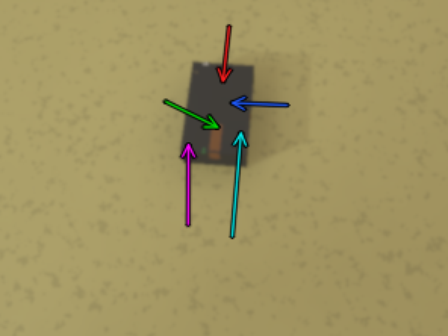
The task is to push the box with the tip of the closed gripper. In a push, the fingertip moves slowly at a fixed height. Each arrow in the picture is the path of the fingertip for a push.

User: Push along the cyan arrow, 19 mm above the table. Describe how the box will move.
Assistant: It slides, and turns counterclockwise by about 5° (seen from above).
